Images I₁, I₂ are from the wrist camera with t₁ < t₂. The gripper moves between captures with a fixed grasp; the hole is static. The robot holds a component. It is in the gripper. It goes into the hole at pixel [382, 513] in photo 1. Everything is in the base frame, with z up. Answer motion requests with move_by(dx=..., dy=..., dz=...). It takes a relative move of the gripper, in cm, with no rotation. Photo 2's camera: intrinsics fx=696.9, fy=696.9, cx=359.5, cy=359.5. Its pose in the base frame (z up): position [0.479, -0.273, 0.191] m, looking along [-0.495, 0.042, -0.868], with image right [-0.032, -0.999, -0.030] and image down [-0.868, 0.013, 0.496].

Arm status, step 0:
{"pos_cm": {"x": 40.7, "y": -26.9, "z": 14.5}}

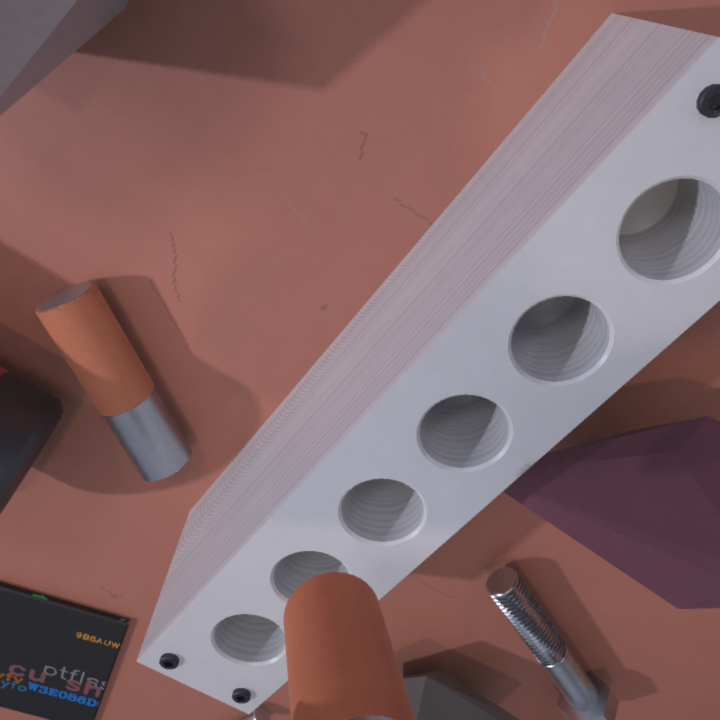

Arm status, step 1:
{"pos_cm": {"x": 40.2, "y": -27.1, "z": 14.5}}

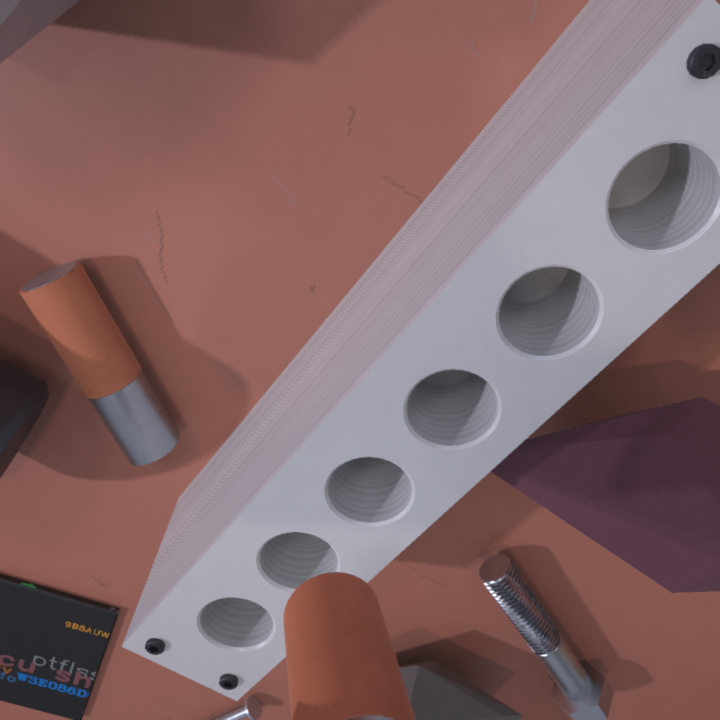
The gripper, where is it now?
{"x": 40.2, "y": -27.1, "z": 14.5}
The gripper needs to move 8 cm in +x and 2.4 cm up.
move_by(dx=8.0, dy=0.0, dz=2.4)
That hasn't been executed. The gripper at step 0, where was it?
{"x": 40.7, "y": -26.9, "z": 14.5}
